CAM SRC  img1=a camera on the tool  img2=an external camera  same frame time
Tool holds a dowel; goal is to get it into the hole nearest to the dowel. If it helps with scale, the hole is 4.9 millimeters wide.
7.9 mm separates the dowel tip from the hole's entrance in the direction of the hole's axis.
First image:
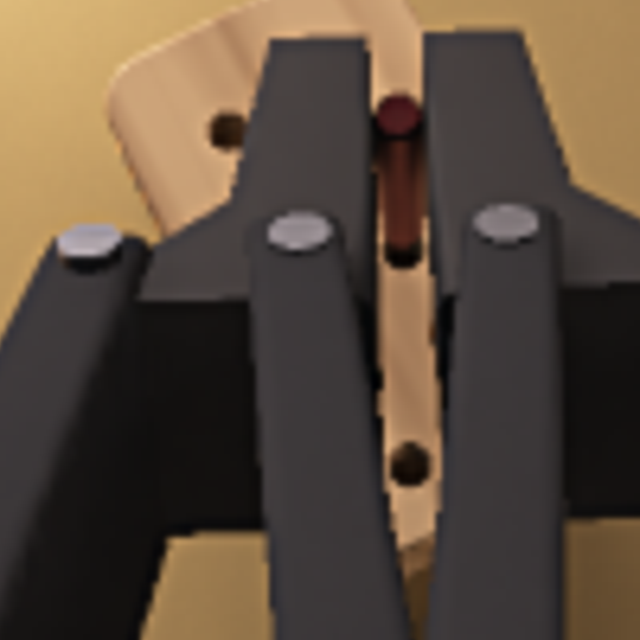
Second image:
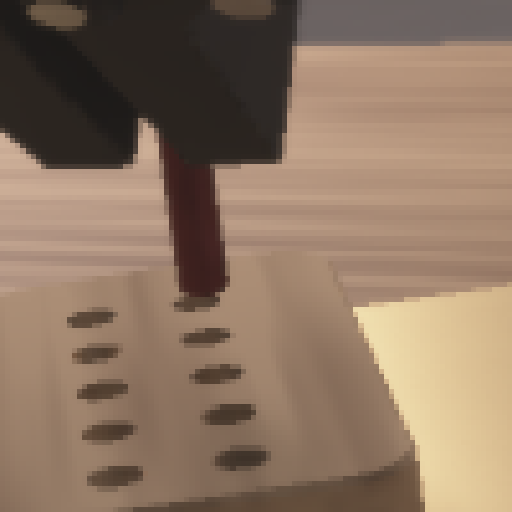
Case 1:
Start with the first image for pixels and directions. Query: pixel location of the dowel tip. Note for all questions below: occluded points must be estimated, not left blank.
(402, 226)

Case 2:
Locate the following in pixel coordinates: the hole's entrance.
(403, 249)

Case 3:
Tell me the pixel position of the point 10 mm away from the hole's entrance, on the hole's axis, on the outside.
(402, 219)

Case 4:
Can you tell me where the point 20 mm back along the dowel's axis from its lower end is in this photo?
(400, 158)

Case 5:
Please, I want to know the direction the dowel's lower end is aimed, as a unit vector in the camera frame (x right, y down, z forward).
[0.02, 0.33, 0.94]

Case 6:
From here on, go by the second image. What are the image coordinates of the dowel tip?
(205, 291)

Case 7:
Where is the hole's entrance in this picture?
(217, 374)

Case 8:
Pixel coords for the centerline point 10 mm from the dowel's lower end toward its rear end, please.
(189, 185)

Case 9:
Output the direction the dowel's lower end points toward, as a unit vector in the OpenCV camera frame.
[0.15, 0.98, 0.14]

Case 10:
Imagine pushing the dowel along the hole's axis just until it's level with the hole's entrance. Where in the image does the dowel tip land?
(217, 374)

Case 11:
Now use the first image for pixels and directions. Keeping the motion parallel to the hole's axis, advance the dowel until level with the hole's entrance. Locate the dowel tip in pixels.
(403, 249)

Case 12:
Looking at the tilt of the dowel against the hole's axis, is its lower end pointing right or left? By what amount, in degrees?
0.0°
